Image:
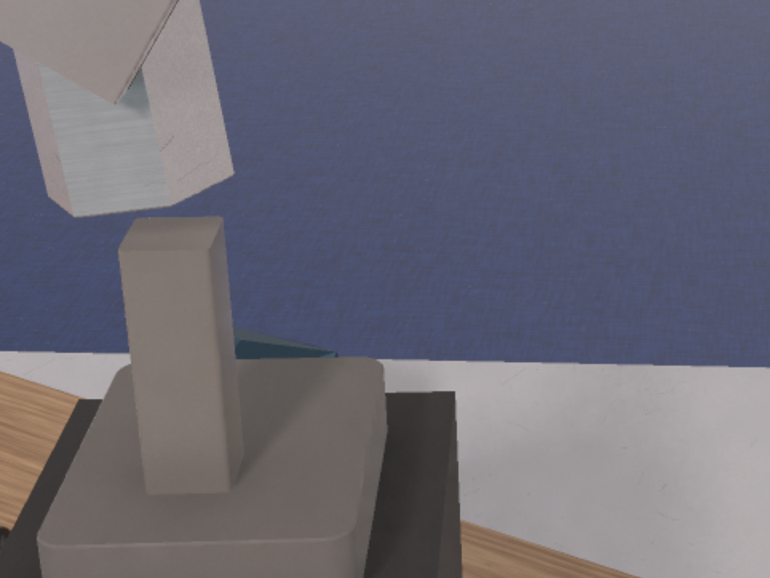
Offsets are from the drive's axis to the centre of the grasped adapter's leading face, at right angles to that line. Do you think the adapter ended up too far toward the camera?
Yes
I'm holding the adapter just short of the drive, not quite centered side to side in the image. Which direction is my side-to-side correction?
Rightward.
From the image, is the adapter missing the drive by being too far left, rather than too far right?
Yes
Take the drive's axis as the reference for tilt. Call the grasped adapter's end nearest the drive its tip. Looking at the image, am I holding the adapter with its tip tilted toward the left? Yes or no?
No
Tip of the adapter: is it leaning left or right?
Right.
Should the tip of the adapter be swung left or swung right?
It should be swung left.
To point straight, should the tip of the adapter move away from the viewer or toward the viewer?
away
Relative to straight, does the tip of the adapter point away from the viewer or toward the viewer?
toward
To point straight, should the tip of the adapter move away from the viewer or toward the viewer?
away
